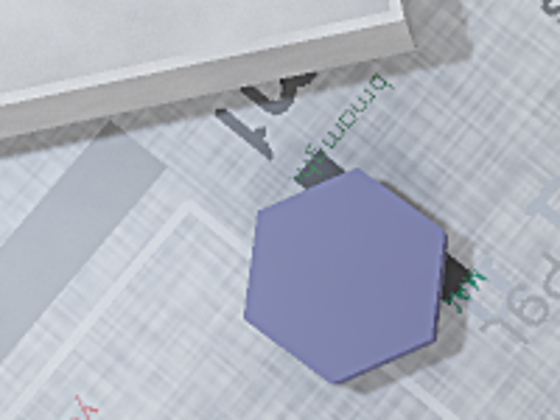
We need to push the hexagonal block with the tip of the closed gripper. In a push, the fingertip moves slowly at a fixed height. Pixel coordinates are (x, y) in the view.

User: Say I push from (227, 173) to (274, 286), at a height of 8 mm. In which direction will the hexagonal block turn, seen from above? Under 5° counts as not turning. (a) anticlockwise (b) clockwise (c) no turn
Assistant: a

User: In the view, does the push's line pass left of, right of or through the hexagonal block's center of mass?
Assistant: Left of it

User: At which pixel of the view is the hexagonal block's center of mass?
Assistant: (348, 277)

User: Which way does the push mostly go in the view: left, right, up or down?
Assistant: down
